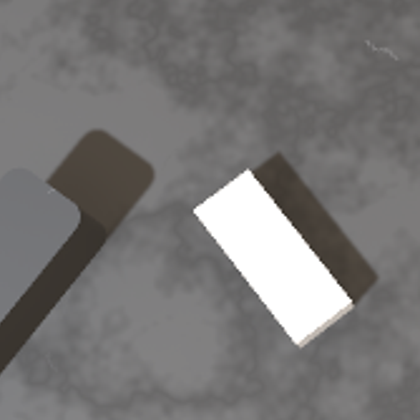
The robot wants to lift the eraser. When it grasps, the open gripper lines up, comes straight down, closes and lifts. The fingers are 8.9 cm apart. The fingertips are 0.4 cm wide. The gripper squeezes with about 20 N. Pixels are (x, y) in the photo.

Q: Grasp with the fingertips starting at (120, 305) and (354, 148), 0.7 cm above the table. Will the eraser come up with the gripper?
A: Yes
